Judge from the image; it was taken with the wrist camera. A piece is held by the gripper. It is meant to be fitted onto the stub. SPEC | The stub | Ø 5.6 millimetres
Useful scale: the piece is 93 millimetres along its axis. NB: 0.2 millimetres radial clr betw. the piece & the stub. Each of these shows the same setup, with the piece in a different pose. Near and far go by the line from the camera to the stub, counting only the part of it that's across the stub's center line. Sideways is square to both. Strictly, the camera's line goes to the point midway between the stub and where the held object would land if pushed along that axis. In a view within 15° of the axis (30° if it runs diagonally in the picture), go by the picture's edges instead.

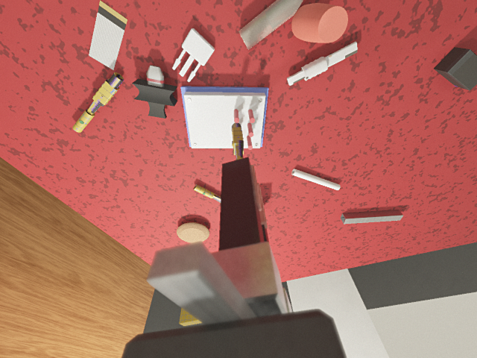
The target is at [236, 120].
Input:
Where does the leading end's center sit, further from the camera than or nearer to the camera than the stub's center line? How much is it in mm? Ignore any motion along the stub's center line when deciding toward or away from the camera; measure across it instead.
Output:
further, 1.7 mm

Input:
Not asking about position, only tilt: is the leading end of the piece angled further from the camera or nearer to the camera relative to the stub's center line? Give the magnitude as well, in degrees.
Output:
nearer, 1.4°

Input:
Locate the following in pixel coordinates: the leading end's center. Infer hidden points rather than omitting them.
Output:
[236, 127]

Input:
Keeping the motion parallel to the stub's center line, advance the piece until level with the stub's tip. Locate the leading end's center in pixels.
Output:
[236, 122]

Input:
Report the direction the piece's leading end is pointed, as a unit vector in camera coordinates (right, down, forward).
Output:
[-0.06, -0.65, 0.76]

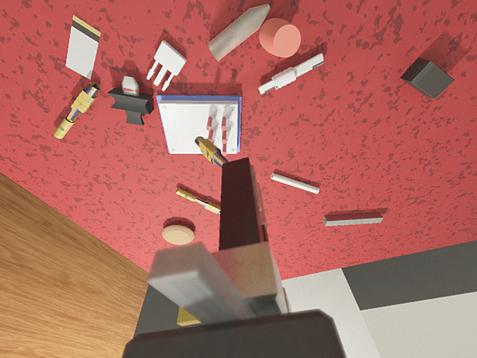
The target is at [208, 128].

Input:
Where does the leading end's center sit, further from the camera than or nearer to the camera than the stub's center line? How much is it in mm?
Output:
further, 2.7 mm

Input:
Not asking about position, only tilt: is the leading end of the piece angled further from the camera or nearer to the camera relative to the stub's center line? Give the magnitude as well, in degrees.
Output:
further, 14.0°

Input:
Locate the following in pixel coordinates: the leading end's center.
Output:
[199, 140]

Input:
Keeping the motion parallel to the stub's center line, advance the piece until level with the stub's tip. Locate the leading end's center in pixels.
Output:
[202, 129]

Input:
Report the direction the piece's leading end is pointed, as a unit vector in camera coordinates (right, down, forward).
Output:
[-0.51, -0.48, 0.72]

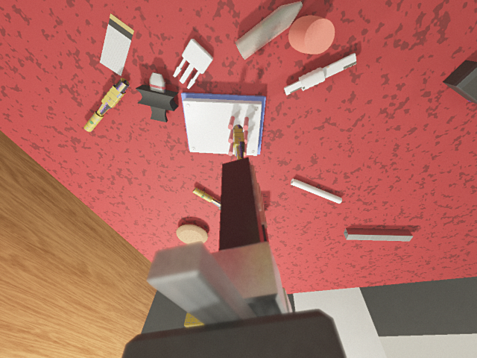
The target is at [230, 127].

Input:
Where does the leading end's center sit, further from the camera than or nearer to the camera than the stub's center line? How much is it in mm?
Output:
nearer, 5.0 mm

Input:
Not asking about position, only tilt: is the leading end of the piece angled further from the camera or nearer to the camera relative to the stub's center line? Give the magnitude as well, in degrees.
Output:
nearer, 0.4°

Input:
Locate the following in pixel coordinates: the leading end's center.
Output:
[237, 129]

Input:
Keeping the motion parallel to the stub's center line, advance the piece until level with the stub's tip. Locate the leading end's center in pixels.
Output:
[238, 124]

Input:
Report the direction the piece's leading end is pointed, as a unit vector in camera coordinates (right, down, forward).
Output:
[-0.04, -0.63, 0.77]

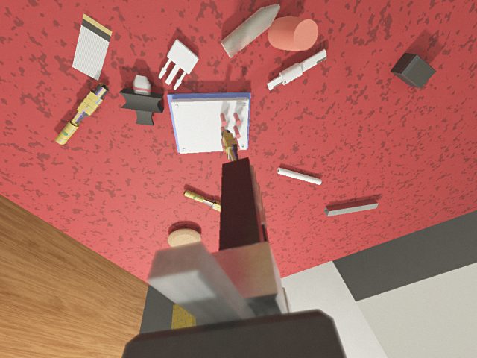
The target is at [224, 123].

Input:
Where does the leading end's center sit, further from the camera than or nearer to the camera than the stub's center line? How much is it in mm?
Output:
further, 1.1 mm

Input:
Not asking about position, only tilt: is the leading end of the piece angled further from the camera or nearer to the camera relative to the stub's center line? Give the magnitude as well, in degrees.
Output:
further, 0.7°

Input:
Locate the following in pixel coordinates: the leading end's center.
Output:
[226, 133]

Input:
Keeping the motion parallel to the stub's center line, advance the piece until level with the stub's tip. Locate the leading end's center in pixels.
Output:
[223, 124]

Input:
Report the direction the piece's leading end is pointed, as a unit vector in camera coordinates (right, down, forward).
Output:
[-0.19, -0.58, 0.79]

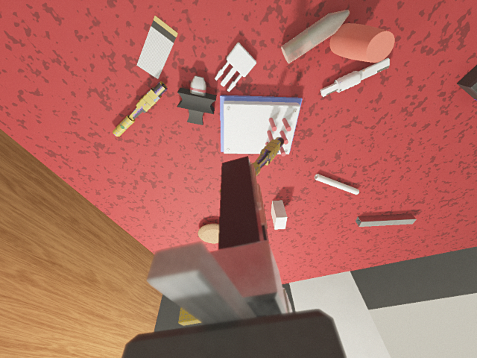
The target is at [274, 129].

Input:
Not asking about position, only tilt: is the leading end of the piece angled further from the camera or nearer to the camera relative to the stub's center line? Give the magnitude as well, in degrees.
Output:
further, 19.8°

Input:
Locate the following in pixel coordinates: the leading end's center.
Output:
[279, 141]

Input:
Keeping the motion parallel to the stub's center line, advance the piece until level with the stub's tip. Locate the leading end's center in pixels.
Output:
[274, 129]

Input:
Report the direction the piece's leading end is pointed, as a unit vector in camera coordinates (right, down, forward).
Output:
[0.47, -0.48, 0.74]

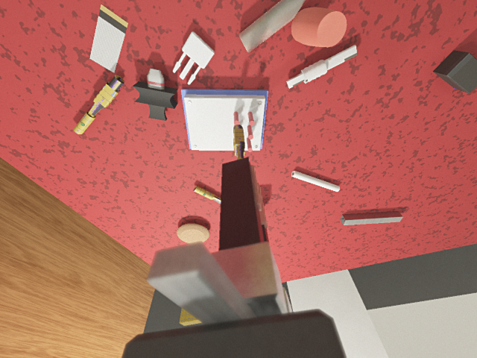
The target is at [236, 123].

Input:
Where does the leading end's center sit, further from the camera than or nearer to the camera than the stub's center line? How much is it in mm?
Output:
further, 1.1 mm

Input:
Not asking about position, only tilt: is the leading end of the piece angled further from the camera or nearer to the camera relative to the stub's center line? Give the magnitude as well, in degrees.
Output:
0.0°

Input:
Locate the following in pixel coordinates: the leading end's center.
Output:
[238, 129]

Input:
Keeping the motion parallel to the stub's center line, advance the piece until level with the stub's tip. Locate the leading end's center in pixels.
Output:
[237, 124]

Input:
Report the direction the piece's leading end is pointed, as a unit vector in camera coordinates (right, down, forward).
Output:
[-0.04, -0.63, 0.77]

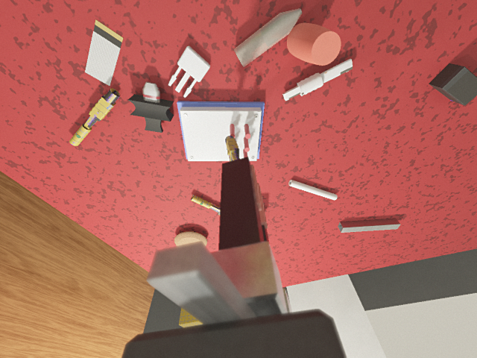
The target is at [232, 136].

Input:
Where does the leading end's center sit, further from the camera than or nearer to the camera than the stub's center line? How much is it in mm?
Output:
further, 2.0 mm

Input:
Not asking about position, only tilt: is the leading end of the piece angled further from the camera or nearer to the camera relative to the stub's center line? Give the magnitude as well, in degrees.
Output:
further, 7.8°

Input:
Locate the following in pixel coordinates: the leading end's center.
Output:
[229, 140]

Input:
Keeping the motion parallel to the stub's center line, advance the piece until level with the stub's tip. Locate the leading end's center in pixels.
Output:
[229, 138]

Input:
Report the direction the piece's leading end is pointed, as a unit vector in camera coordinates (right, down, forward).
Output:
[-0.15, -0.52, 0.84]

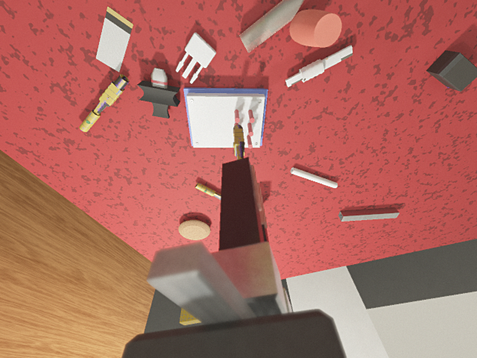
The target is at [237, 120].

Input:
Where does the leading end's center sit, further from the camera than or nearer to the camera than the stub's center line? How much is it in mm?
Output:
0.0 mm

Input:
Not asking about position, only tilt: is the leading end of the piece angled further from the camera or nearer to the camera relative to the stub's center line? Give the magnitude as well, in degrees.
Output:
0.0°

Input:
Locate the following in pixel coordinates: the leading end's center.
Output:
[237, 129]

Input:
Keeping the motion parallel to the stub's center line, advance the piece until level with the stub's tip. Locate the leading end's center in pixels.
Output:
[237, 120]

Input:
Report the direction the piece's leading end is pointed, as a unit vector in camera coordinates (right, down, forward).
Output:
[-0.04, -0.63, 0.77]
